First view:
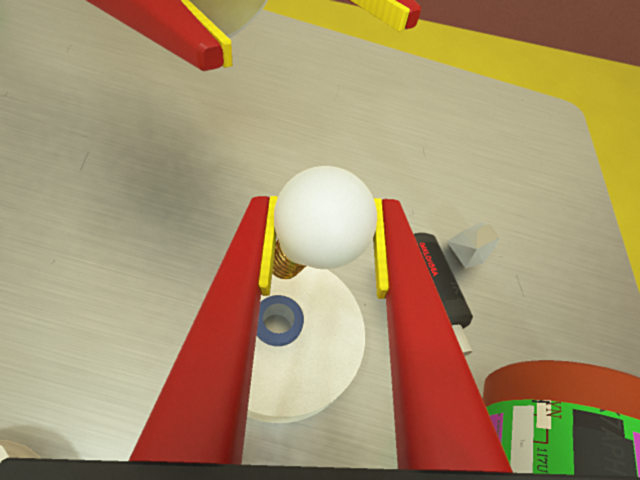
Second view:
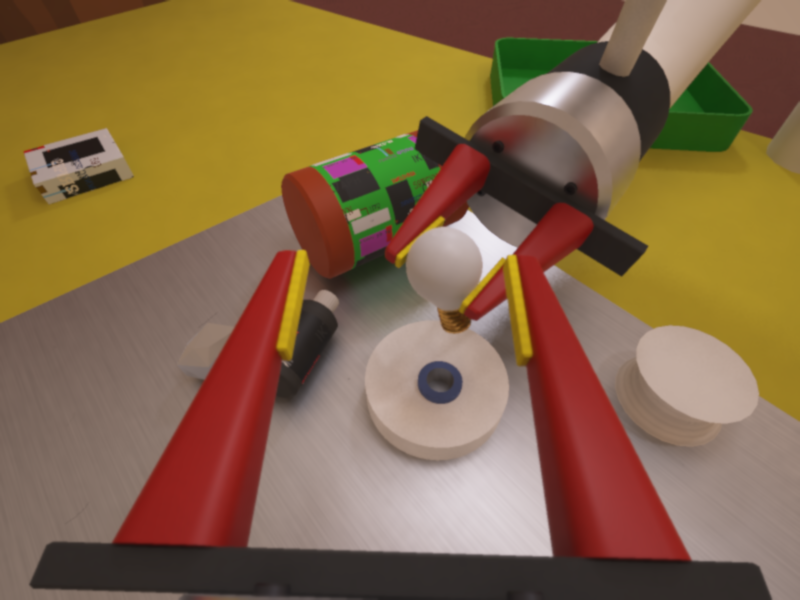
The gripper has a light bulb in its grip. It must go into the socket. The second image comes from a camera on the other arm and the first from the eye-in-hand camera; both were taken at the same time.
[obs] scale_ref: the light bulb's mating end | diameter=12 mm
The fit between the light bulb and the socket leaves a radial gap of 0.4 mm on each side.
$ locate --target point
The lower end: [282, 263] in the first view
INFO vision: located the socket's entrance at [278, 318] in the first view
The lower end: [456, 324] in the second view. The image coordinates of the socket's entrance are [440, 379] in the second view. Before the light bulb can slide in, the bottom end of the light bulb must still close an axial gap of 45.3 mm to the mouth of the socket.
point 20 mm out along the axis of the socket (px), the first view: [283, 297]
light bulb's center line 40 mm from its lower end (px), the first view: [351, 190]
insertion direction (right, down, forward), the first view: [-0.18, 0.55, 0.82]
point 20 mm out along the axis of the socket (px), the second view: [443, 356]
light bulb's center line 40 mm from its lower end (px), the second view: [437, 234]
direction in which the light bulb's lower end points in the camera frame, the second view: [0.23, 0.77, 0.59]
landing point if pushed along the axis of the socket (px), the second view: [445, 382]
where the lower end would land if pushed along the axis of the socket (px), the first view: [271, 318]
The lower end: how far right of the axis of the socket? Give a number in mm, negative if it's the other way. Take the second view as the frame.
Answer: 3
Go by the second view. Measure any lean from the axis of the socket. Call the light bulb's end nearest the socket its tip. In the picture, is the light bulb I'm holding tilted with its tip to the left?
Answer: No
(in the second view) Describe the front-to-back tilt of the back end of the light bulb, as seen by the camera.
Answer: Leaning away from the camera
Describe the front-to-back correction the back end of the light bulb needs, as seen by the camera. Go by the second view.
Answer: Leaning toward the camera
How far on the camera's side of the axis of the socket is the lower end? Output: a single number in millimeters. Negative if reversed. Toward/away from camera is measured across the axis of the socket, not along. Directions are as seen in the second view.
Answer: 1
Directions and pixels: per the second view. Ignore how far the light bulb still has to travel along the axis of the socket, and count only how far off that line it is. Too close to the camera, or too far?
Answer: Too close.
